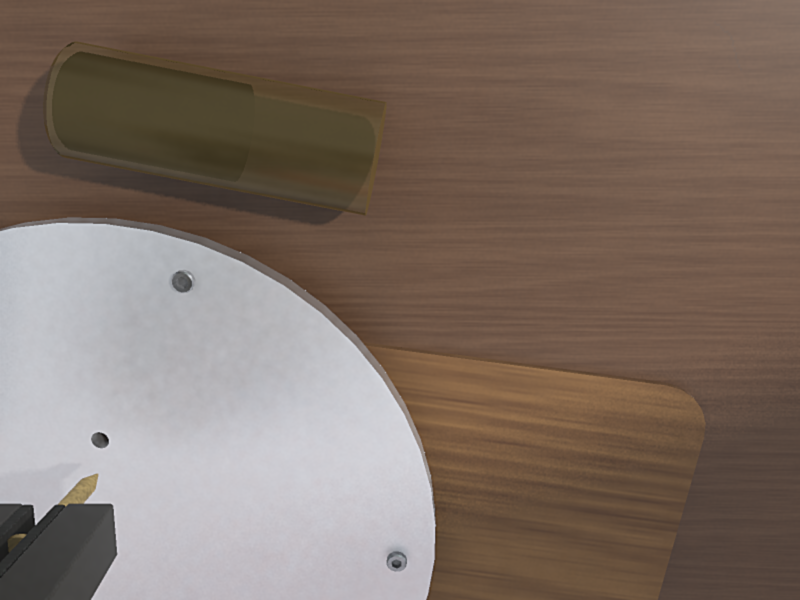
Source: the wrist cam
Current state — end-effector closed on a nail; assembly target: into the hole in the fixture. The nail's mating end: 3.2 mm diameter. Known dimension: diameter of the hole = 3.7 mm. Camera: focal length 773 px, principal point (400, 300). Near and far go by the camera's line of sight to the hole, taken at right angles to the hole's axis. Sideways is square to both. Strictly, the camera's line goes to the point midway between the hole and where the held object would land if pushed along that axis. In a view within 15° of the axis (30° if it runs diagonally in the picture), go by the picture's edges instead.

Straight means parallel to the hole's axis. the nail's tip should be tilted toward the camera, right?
yes
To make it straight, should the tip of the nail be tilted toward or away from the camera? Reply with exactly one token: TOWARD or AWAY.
TOWARD
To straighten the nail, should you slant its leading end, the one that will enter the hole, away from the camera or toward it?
toward
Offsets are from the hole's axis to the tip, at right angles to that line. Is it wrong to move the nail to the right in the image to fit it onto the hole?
Yes
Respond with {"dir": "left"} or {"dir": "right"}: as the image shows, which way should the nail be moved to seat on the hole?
{"dir": "left"}
